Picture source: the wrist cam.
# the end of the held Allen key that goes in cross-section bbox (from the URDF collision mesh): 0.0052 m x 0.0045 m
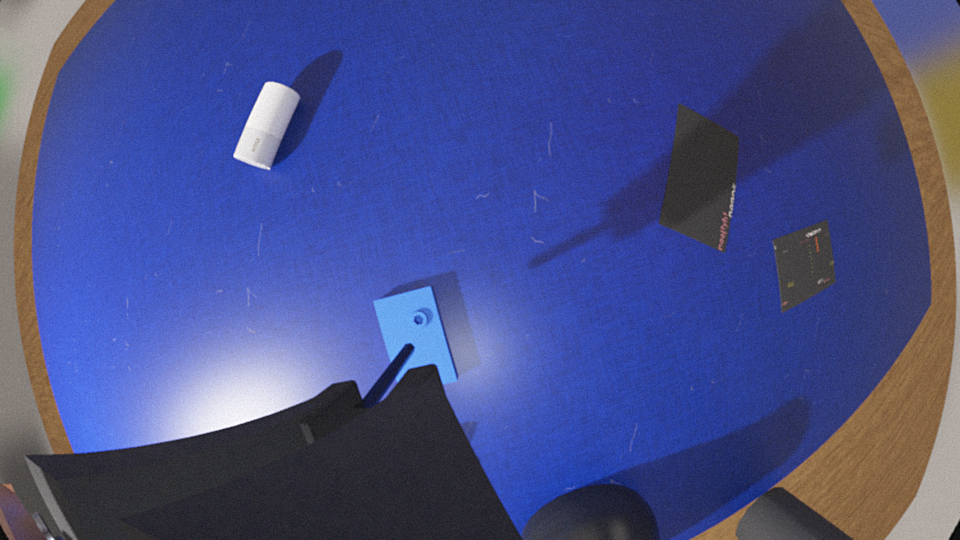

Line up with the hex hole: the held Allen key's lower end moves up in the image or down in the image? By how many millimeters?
Up, 8 mm

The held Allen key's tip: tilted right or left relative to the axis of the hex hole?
Right

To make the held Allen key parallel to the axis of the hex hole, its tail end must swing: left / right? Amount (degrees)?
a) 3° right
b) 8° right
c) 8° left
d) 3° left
b

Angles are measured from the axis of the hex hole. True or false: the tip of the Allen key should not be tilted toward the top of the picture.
True

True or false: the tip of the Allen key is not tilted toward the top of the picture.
False

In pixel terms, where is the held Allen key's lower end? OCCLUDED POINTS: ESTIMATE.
(410, 347)

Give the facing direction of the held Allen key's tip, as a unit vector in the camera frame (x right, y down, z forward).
[0.17, -0.25, 0.95]

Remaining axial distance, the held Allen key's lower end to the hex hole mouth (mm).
Unclear when looking along the axis: probably 14 to 33 mm. A look from the side would help.

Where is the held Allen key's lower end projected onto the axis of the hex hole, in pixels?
(405, 329)

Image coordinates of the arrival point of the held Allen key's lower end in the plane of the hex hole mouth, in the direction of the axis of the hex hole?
(421, 335)
